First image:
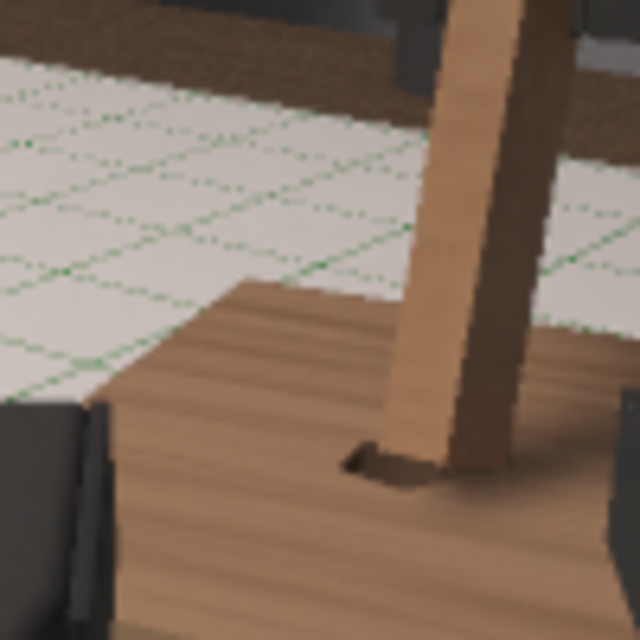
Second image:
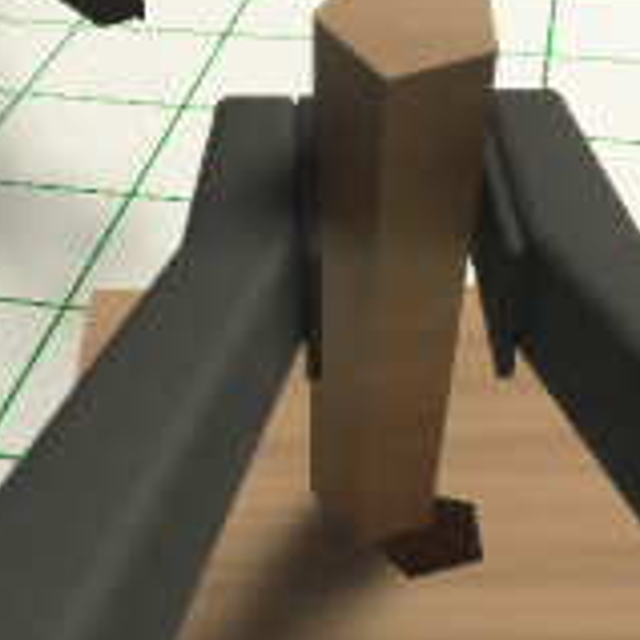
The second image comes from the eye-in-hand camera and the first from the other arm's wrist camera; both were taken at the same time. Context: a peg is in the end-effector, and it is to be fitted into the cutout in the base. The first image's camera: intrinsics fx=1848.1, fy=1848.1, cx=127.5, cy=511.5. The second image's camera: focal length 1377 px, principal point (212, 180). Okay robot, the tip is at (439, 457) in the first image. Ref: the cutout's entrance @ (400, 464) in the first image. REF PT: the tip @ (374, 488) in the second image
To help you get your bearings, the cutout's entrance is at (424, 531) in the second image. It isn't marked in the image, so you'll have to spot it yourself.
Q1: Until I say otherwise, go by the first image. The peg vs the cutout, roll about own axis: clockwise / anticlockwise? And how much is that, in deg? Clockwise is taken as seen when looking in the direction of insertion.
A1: 0°
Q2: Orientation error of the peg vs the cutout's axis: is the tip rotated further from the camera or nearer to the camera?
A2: Nearer
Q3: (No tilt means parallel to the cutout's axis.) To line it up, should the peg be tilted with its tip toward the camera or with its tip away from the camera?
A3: Tilt it 18° with its tip away from the camera.
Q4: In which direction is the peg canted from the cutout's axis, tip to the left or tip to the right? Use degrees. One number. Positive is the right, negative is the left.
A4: -4
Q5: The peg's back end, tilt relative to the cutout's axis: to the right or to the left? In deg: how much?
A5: Right, 4°
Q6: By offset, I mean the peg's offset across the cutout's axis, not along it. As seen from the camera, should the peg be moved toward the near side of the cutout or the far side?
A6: far
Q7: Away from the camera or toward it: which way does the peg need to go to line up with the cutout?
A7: away
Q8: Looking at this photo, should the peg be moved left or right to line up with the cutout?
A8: It should be moved left.
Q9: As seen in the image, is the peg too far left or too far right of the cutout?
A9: Too far right
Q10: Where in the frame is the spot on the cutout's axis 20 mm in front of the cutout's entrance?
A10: (414, 295)
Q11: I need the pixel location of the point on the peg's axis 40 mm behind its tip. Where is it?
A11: (501, 90)
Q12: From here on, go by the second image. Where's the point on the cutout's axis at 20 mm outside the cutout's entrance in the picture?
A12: (430, 391)
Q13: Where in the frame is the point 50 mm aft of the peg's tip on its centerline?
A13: (396, 204)
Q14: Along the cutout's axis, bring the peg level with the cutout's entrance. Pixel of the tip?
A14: (374, 509)
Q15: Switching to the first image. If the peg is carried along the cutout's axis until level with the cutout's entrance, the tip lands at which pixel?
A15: (437, 484)
